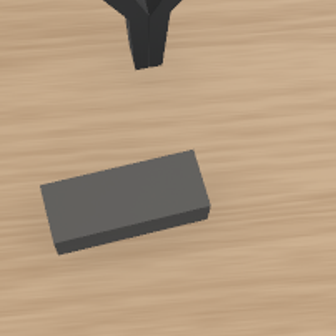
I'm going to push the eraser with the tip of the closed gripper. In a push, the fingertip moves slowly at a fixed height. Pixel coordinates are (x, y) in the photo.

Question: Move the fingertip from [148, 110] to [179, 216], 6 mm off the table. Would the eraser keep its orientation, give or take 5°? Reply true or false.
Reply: false

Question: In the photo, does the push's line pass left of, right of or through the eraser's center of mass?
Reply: Right of it

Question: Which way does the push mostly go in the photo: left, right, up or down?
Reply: down
